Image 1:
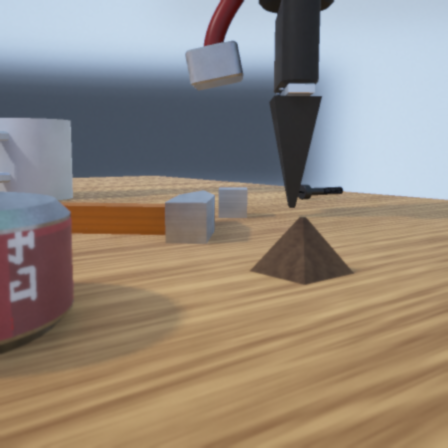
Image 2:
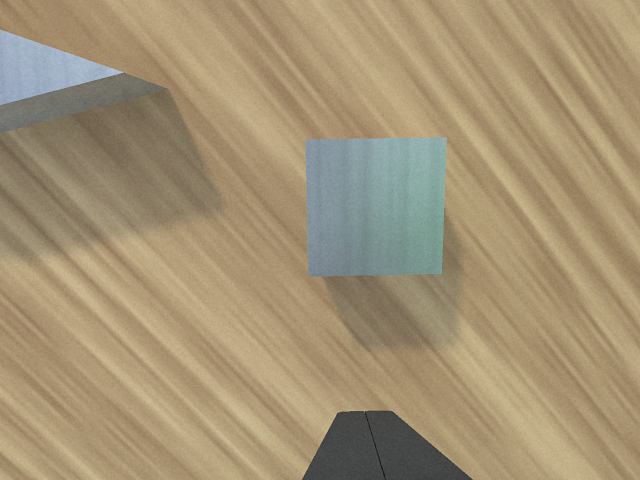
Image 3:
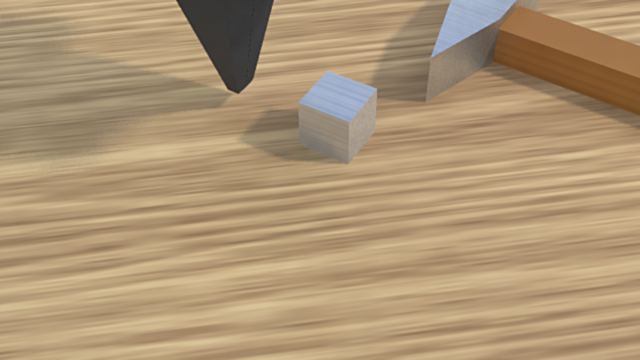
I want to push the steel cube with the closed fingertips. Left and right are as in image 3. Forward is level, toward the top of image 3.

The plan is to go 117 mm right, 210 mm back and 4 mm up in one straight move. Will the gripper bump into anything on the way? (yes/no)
yes
